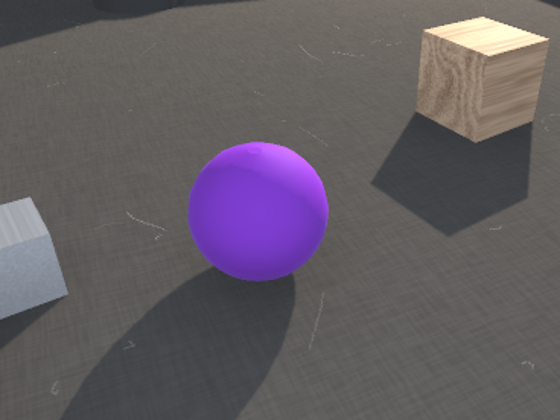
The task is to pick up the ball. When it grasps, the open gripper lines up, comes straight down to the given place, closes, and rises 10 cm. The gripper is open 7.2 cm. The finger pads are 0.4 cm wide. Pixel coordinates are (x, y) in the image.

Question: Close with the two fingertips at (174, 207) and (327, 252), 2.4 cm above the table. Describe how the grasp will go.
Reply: It's held firmly, and lifts cleanly.
